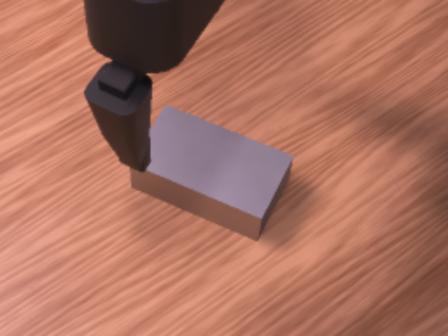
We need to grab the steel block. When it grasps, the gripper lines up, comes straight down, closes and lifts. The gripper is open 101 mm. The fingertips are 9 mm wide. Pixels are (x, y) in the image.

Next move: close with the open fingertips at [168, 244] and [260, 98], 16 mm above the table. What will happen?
It's held firmly, and lifts cleanly.
